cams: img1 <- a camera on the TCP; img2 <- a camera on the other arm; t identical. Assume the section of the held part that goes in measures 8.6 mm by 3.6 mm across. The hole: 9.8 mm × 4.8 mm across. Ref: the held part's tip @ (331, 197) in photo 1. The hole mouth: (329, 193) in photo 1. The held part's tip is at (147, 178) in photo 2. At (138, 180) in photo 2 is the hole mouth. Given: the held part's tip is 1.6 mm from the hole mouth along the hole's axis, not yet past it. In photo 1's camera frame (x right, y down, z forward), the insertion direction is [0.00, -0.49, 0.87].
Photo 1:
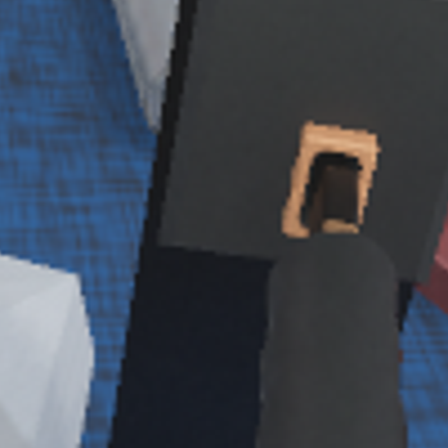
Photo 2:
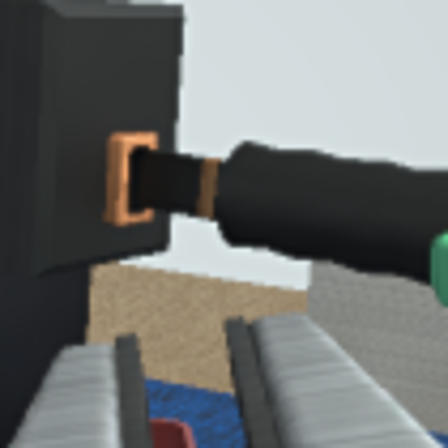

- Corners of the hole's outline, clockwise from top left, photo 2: (130, 148), (151, 146), (147, 211), (126, 214)
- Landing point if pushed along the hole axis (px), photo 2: (139, 176)
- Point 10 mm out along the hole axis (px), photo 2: (193, 189)
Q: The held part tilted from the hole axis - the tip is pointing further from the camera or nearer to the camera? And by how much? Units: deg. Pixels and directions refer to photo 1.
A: 0°
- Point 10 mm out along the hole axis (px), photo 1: (329, 247)
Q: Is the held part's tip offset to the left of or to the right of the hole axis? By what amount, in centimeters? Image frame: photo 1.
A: Right, 0.02 cm
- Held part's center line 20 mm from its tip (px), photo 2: (262, 197)
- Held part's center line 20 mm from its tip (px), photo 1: (331, 315)
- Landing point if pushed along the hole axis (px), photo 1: (331, 189)
